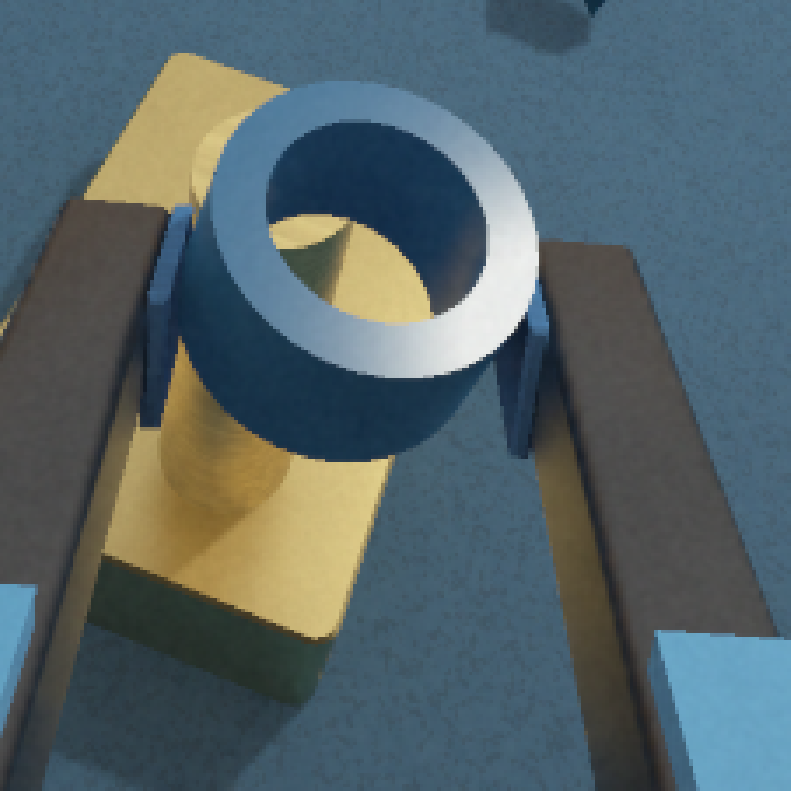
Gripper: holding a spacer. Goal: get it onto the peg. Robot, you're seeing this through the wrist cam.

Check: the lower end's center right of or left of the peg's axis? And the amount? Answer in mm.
Right, 8.3 mm
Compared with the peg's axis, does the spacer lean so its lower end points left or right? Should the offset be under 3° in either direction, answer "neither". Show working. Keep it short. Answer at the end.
Lower end at [331, 307]
10 mm back along its center line: [360, 251]
If it were straight, that would be at [347, 247]
The difference has a component of 14.3 px right
At about 11.02 px/mm, that's 14.3 / 11.02 = 1.3 mm
Its back end leans asin(1.3 / 10) = 7° that way, so its lower end points left
=> Left
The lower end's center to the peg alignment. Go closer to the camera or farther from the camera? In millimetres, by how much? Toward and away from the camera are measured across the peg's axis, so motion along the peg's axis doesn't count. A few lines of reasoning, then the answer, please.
Lower end at [331, 307], peg at [278, 174]
Gap along the axis ≈ 8.2 mm
Pushed straight on, it lands at [319, 352]
Its miss has a component of 164.9 px closer to the camera
Scale that way ≈ 8.18 px/mm
Offset = 164.9 / 8.18 = 20.2 mm
=> Farther, 20.2 mm
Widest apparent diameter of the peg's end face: 171 px
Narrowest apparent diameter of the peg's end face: 139 px
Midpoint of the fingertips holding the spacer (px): [346, 277]
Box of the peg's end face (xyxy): [192, 107, 362, 248]
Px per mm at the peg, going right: 9.0
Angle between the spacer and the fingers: 64°
